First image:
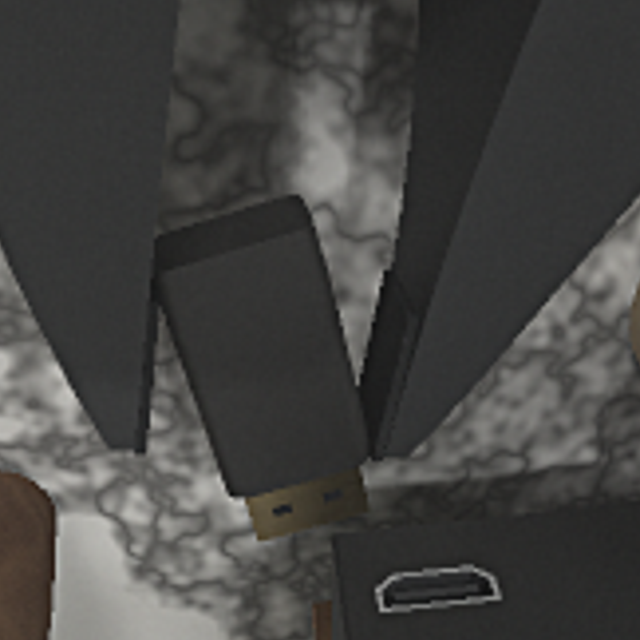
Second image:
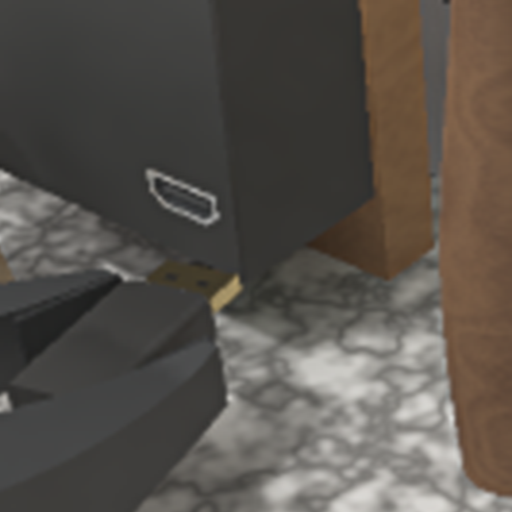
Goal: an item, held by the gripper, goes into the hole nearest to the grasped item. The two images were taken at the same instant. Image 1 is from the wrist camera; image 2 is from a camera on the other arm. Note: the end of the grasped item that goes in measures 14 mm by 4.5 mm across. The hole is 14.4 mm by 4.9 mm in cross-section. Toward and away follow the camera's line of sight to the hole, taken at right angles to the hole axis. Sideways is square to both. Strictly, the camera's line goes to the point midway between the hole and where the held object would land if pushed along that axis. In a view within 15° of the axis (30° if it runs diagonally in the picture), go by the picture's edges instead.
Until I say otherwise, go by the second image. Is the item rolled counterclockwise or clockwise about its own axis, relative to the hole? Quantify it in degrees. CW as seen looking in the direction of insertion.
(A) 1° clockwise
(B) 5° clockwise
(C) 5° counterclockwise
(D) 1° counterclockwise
C
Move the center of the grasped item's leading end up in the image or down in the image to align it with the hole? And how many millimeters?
12.8 mm up
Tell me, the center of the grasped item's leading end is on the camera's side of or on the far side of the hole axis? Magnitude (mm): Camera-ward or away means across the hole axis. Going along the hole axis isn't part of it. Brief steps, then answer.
The second image: tip at (204, 278), hole at (183, 199)
The first image: tip at (311, 516), hole at (436, 588)
Let g be the gap along the axis, d the offset away from the second image's camera, and s the offset downward in the second image
s ≈ 12.8 mm
In the second image it looks 3.8 mm out along the axis: 0.83 g + 0.56 d - 0.01 s = 3.8
In the first image it looks -16.1 mm across the axis (right is positive): 0.57 d - 0.82 s = -16.1
Solving: g = 11.4 mm, d = -9.8 mm
Answer: 9.8 mm to the camera's side
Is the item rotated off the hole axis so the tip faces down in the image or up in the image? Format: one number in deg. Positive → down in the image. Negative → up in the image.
-7
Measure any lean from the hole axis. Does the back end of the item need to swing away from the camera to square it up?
Yes
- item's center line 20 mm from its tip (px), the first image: (274, 384)
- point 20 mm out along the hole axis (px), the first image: (447, 466)
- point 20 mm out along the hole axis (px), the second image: (95, 254)
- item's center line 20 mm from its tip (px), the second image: (130, 347)
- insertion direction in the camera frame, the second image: [0.65, -0.43, 0.63]
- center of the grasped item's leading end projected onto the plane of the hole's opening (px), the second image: (253, 245)
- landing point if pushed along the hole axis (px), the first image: (313, 580)
